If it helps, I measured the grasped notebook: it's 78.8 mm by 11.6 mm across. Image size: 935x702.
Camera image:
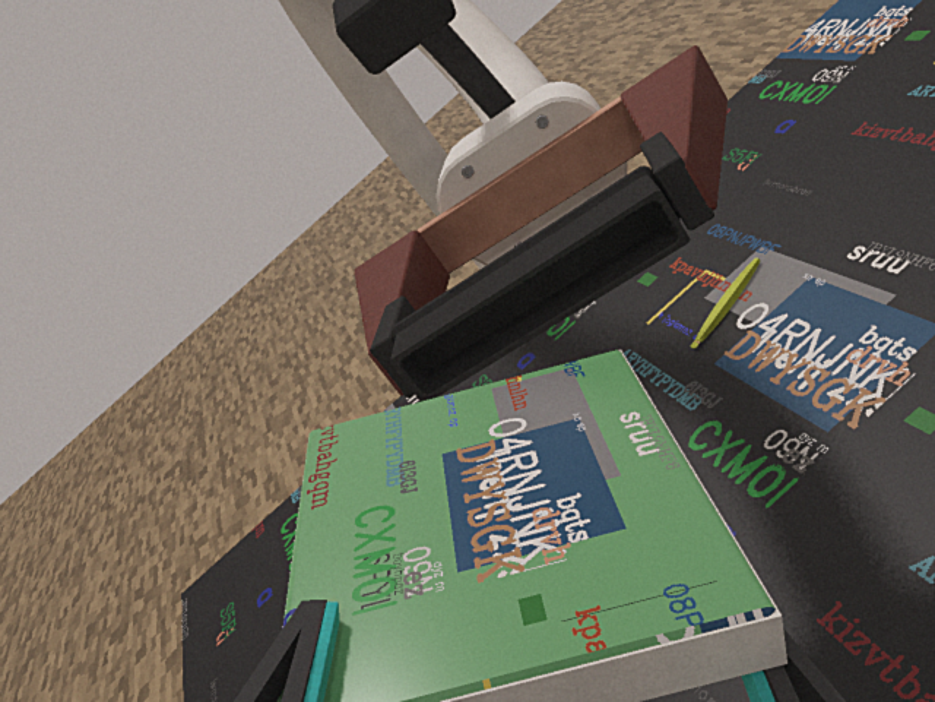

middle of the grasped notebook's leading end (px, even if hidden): (468, 408)
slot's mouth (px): (535, 303)
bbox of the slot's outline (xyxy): [397, 198, 681, 397]
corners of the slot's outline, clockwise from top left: (397, 362), (657, 198), (681, 239), (425, 397)
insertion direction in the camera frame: [0.01, -0.40, 0.92]
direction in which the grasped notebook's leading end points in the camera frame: [-0.09, -0.41, 0.91]
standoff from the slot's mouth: 23.1 mm
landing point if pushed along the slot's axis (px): (470, 368)
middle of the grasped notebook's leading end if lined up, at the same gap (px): (540, 337)
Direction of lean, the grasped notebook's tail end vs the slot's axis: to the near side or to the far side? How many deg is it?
1° to the far side
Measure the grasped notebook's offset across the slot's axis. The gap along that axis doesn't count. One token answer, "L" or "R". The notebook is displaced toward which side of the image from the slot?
L
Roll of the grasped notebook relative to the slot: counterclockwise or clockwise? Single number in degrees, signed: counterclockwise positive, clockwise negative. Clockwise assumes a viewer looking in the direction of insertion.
-20
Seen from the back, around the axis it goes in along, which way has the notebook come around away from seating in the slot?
Clockwise
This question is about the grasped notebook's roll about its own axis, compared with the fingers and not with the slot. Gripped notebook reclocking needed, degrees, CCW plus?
-14°
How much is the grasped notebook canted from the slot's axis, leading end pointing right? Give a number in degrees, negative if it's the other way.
-6
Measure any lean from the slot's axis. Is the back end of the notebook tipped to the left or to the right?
right
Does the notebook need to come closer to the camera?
Yes.
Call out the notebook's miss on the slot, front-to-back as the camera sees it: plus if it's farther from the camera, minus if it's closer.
+17.9 mm
